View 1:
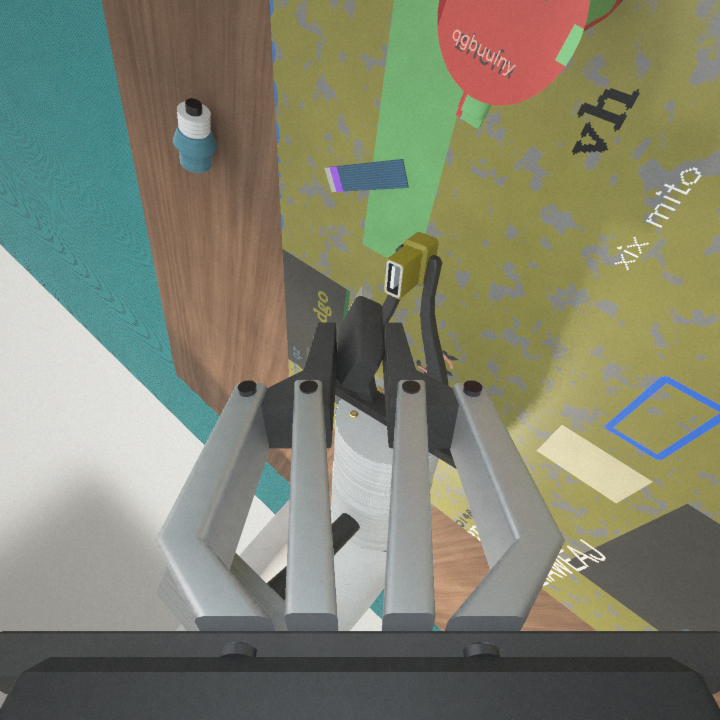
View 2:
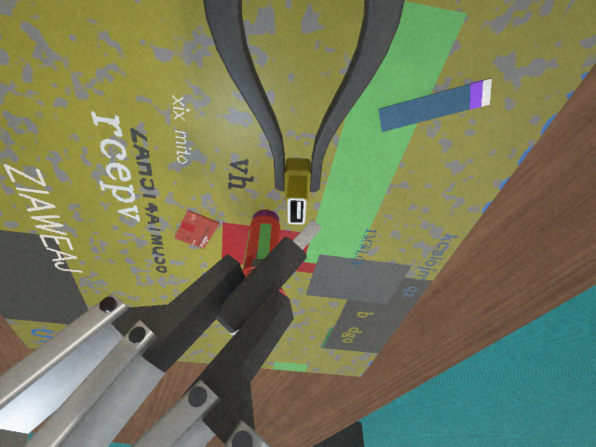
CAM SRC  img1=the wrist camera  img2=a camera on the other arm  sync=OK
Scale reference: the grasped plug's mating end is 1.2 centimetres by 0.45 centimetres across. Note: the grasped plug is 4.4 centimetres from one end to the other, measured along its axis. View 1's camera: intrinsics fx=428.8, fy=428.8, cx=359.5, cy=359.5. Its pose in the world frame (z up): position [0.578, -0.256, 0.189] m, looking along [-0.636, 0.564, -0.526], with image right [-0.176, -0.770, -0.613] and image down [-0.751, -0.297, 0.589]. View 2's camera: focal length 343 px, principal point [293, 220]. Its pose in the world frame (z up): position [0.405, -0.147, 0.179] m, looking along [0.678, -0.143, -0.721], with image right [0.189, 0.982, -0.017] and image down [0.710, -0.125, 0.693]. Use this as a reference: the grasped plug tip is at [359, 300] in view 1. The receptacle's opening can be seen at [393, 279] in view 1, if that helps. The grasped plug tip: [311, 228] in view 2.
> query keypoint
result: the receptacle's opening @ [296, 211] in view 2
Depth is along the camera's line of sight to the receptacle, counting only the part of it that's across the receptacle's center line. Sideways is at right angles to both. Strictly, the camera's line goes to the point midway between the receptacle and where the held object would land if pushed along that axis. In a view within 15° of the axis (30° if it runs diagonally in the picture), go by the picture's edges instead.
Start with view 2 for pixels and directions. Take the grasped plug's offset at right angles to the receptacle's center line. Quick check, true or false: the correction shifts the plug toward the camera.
False

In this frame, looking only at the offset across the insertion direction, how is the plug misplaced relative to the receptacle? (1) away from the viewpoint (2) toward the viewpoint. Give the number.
2

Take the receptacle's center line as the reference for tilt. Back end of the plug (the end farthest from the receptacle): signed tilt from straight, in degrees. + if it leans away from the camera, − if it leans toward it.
7°

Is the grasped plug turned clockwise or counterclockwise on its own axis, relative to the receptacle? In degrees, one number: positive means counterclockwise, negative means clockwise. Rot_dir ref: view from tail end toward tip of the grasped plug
-23

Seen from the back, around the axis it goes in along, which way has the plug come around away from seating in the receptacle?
Clockwise

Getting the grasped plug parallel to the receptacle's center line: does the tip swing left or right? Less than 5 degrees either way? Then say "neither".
left

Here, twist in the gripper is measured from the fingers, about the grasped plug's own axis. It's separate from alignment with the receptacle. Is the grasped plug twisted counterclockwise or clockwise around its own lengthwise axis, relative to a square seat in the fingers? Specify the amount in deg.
clockwise, 26 degrees
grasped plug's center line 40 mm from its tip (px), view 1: [359, 367]
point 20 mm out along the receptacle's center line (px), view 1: [361, 304]
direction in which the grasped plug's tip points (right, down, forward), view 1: [0.00, -0.61, 0.79]
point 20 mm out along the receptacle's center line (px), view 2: [295, 252]
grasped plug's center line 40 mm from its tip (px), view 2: [234, 314]
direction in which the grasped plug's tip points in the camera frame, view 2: [0.62, -0.65, 0.44]
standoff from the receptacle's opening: 13 mm
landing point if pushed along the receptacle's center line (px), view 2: [311, 203]
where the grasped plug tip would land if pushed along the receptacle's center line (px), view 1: [380, 285]
